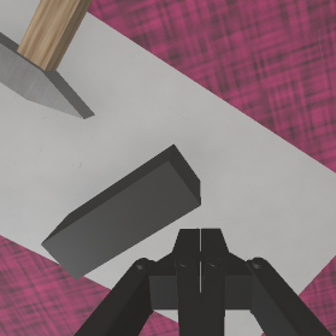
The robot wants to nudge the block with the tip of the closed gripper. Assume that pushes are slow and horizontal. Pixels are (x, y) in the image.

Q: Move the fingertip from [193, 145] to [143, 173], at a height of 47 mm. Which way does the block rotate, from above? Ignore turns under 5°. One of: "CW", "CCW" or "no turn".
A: CCW
